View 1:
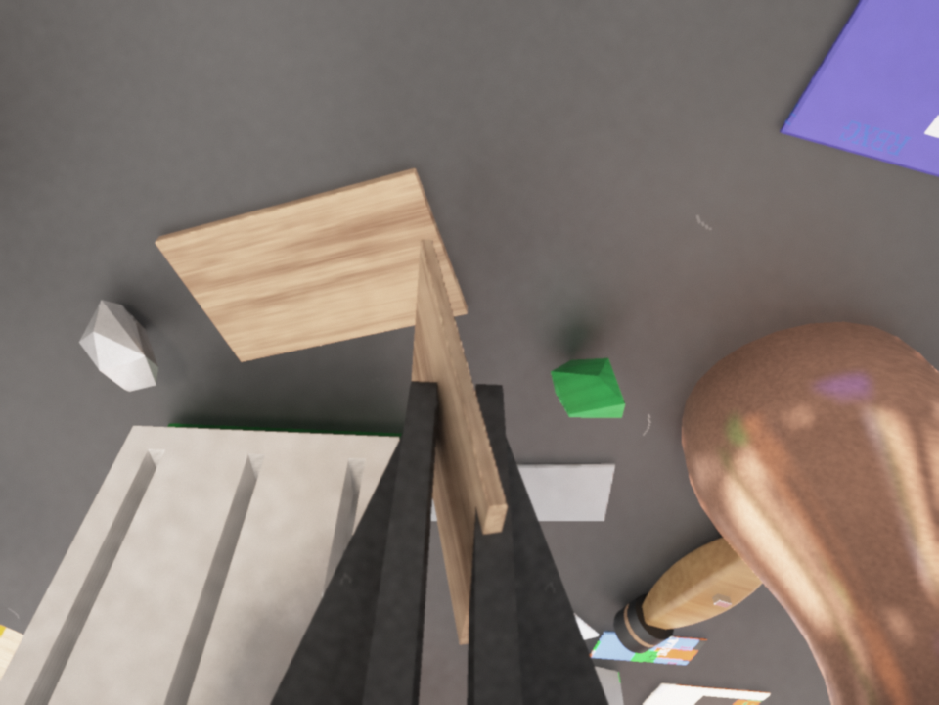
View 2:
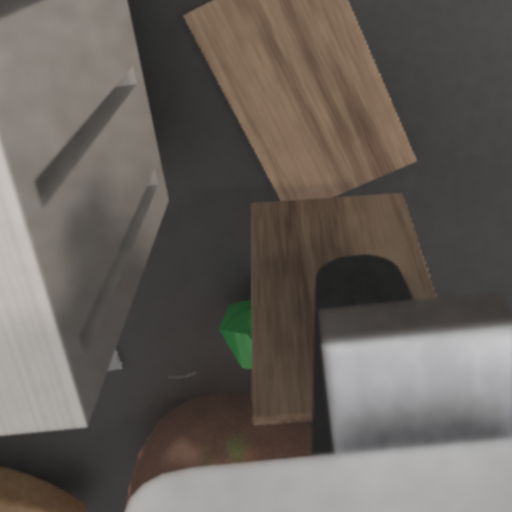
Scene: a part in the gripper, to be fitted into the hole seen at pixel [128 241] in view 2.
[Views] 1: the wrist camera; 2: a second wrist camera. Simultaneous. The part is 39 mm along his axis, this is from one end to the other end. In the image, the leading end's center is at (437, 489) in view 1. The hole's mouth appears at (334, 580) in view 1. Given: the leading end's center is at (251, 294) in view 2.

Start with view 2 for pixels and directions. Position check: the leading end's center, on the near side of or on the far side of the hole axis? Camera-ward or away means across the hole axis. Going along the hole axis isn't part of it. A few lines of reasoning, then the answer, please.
View 2: leading end at (251, 294), hole at (128, 241)
View 1: leading end at (437, 489), hole at (334, 580)
Let g be the gap along the axis, d the offset away from view 2's camera, and s the offset downward in view 2
s ≈ 13.3 mm
In view 2 it looks 24.9 mm out along the axis: 0.96 g + 0.28 d - 0.01 s = 24.9
In view 1 it looks 22.8 mm across the axis (right is positive): 0.77 d + 0.64 s = 22.8
Solving: g = 20.7 mm, d = 18.6 mm
So: far side

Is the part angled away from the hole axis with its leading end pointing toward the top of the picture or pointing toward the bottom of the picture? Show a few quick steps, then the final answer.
Leading end at (251, 294)
30 mm back along its center line: (390, 285)
If it were straight, that would be at (390, 279)
The difference has a component of 5.7 px toward the bottom of the picture
At about 4.73 px/mm, that's 5.7 / 4.73 = 1.2 mm
Its back end leans asin(1.2 / 30) = 2° that way, so its leading end points toward the top of the picture
So: up

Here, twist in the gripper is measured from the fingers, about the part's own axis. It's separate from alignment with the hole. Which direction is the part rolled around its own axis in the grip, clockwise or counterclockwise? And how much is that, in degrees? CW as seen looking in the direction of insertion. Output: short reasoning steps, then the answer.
Across its leading end, its midline runs from (251, 207) to (252, 419)
Square in the fingers, that would run from (253, 228) to (249, 393)
So it's rolled about 12° counterclockwise
So: 12° counterclockwise

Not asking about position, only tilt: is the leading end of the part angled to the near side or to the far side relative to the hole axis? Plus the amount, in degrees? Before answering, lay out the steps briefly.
Leading end at (251, 294)
30 mm back along its center line: (390, 285)
If it were straight, that would be at (390, 279)
The difference has a component of 0.8 px to the far side
At about 0.54 px/mm, that's 0.8 / 0.54 = 1.5 mm
Its back end leans asin(1.5 / 30) = 3° that way, so its leading end points to the near side
So: 3° to the near side

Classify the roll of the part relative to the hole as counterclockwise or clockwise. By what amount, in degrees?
12° counterclockwise
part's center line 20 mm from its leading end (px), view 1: (445, 422)
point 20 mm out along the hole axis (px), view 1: (324, 528)
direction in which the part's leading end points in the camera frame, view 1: [-0.09, 0.75, 0.66]
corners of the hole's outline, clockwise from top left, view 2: (154, 168), (158, 184), (85, 358), (79, 335)
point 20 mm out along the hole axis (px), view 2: (231, 230)
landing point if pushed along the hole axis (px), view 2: (157, 304)
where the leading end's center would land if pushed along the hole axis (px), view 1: (436, 544)
